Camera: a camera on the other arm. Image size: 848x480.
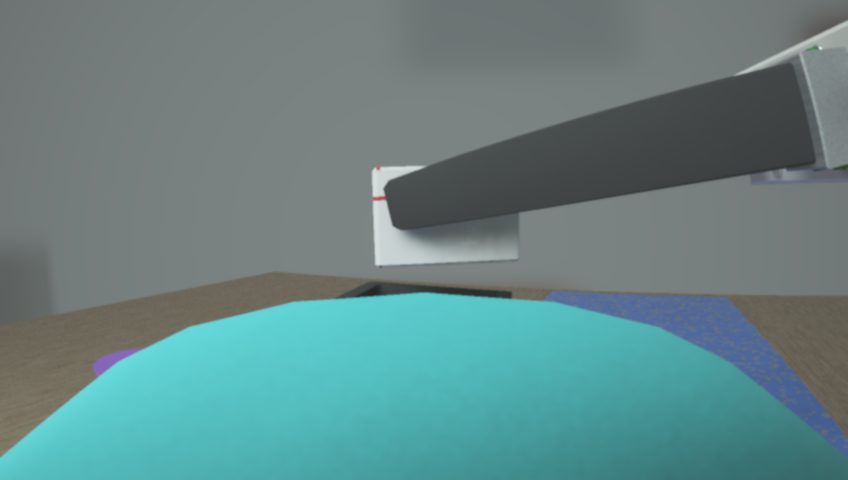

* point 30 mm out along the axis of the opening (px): (429, 178)
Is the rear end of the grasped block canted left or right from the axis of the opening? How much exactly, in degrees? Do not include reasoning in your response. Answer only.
left, 3.4 degrees
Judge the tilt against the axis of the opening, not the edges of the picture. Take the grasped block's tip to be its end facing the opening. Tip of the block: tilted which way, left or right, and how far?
3.4° to the right
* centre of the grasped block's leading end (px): (443, 259)
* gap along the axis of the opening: 0.98 cm
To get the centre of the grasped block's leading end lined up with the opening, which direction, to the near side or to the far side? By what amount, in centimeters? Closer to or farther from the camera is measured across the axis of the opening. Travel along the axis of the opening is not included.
near side, 0.03 cm
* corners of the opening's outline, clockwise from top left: (344, 301), (378, 284), (497, 293), (488, 314)
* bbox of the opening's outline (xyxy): [344, 284, 497, 314]
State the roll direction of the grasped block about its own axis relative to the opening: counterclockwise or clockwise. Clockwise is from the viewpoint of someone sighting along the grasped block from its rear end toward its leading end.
counterclockwise
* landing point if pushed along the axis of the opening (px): (442, 297)
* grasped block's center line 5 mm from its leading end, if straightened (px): (443, 240)
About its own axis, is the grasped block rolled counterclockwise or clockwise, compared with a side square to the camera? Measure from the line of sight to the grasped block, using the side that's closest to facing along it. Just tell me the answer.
counterclockwise
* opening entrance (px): (426, 297)
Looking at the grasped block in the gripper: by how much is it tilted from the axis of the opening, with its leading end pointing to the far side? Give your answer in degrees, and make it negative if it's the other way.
-1.6
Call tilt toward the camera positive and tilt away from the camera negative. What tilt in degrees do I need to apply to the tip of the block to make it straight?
-1.6°
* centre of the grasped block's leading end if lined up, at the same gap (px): (427, 259)
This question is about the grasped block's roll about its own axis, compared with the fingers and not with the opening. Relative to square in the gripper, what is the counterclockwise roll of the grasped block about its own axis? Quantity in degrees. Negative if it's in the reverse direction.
+13.1
